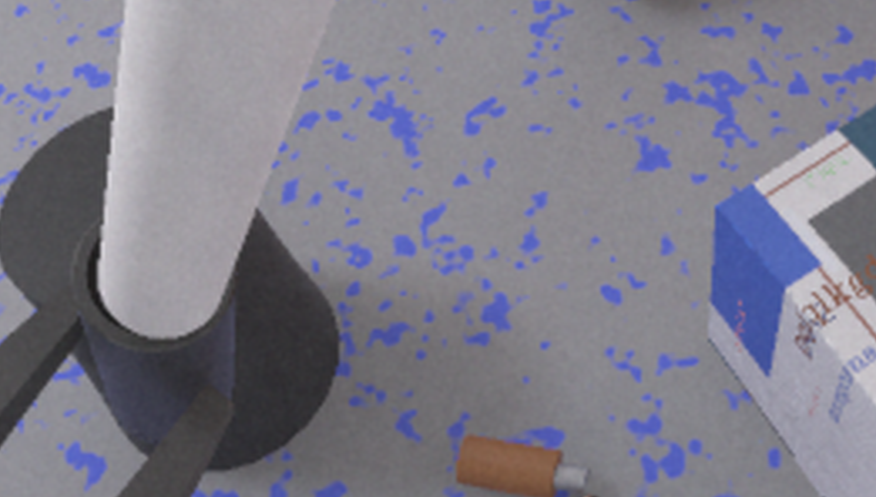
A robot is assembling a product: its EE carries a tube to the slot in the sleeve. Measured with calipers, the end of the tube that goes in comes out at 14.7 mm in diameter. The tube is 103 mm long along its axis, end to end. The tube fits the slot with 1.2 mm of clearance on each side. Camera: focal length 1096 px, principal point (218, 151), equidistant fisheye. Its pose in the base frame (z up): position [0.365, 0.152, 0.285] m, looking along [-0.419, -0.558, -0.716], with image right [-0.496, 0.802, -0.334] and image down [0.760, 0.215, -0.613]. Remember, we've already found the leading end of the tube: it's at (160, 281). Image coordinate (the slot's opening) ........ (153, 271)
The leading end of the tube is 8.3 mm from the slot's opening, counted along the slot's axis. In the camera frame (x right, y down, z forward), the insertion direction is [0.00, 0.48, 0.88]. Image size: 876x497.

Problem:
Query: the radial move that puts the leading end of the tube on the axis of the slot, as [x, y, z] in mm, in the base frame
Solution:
[-3.4, -3.2, 1.3]
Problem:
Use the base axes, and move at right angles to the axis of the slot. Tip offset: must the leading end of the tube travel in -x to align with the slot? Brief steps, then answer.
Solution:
Move right ≈ -0.7 mm, along [-0.62, 0.73, -0.30]
Move away from the camera ≈ 4.8 mm, along [-0.79, -0.57, 0.24]
x: -0.7 × -0.62 + 4.8 × -0.79 = -3.4 mm
Answer: Yes
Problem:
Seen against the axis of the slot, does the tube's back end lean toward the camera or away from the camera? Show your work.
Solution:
Leading end at (160, 281)
50 mm back along its center line: (216, 45)
If it were straight, that would be at (130, 37)
The difference has a component of 15.2 px toward the camera
At about 10.63 px/mm, that's 15.2 / 10.63 = 1.4 mm
Its back end leans asin(1.4 / 50) = 2° that way, so its leading end points away from the camera
Answer: Toward
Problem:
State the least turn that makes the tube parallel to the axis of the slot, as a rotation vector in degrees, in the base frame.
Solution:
[7, 3, -1]
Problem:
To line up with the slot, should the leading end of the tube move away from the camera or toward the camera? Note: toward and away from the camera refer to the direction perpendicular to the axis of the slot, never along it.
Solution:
Away
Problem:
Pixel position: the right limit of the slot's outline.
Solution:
(220, 262)
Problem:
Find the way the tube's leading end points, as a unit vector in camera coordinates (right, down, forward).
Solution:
[-0.13, 0.47, 0.87]
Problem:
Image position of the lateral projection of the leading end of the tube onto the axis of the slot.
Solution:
(150, 245)
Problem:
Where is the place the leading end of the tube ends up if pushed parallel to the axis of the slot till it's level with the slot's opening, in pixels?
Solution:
(163, 306)
